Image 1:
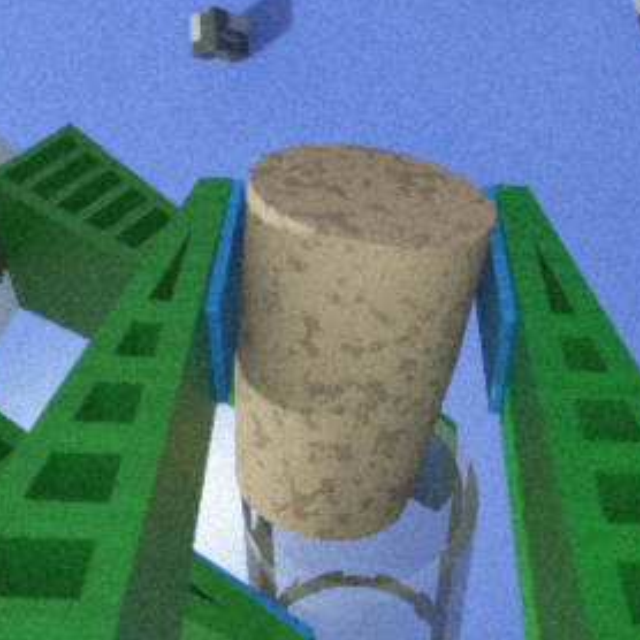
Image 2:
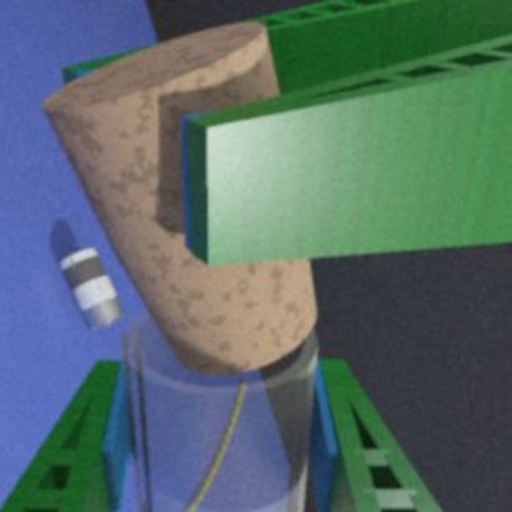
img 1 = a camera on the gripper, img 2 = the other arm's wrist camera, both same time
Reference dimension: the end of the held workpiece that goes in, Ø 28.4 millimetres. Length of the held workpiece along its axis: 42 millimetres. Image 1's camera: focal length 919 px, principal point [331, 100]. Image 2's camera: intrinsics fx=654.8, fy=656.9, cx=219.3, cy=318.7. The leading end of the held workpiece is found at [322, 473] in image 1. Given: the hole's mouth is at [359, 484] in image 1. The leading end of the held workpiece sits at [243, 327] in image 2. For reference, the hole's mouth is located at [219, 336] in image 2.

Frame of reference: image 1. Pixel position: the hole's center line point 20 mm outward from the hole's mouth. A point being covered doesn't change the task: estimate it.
[362, 387]

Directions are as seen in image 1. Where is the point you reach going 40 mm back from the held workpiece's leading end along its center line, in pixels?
[370, 203]

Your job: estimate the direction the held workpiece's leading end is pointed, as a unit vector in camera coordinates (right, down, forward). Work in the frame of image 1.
[-0.15, 0.94, 0.30]

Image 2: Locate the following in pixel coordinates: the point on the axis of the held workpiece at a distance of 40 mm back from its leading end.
[156, 78]

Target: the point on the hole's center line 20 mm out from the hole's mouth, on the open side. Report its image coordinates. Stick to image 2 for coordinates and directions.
[219, 225]

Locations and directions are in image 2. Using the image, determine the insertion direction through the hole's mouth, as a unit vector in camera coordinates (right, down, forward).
[0.00, 0.86, 0.51]

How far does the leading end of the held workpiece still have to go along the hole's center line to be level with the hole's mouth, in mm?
4.0 mm

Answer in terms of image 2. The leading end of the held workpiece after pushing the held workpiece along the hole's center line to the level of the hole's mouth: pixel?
[242, 348]

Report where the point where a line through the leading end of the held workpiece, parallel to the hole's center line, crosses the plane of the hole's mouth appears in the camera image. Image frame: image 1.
[322, 491]

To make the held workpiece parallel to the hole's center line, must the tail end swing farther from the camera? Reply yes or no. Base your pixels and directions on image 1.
No

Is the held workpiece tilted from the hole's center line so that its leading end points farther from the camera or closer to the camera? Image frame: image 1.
Closer

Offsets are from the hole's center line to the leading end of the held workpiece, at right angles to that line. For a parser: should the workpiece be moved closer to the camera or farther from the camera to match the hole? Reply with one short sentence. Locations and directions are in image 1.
It should be moved farther from the camera.

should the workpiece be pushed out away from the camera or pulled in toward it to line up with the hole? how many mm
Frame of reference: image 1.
pushed out away from the camera, 1.2 mm

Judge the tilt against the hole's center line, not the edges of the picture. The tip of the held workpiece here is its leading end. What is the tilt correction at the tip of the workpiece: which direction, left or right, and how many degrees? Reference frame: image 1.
Right, 8°

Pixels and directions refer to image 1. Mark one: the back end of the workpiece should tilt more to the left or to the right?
left

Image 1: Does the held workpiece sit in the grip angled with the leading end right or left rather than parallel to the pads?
Left
